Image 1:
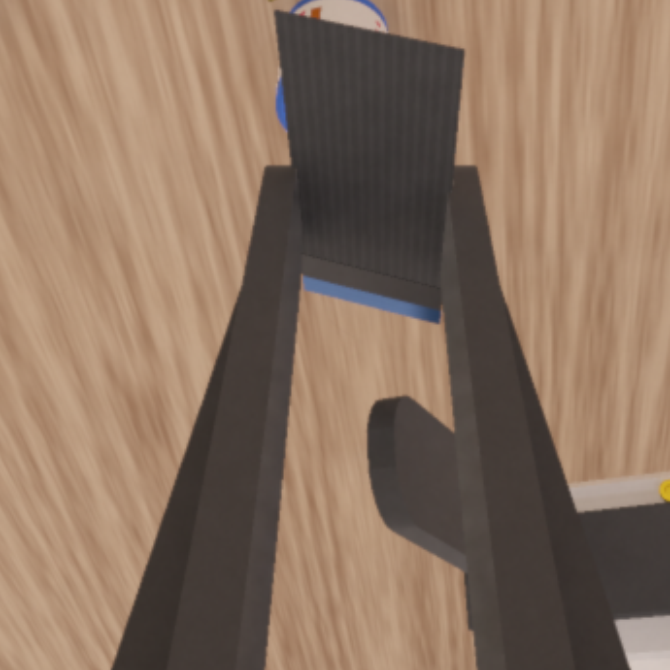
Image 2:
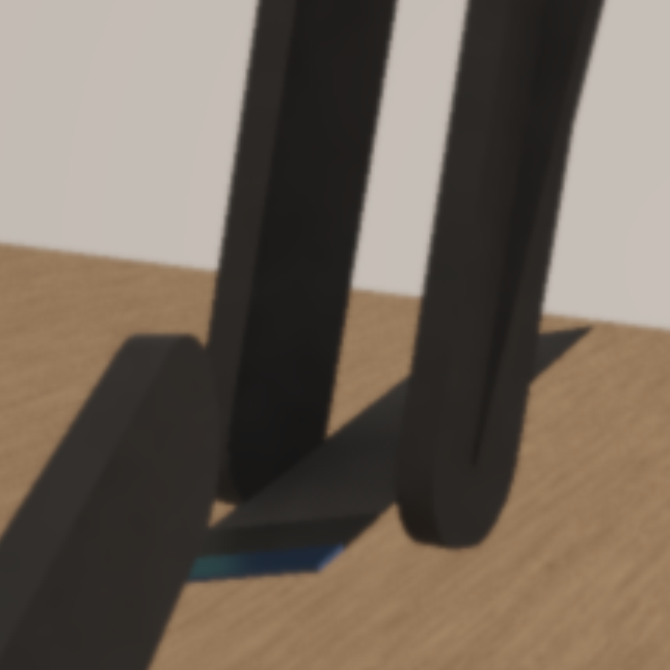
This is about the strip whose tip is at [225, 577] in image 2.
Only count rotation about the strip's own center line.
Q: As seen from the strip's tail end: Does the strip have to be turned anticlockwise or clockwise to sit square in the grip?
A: anticlockwise
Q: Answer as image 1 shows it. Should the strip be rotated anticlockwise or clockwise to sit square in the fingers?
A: anticlockwise
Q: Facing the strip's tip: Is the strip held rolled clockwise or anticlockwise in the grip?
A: anticlockwise
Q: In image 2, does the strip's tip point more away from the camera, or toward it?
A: toward
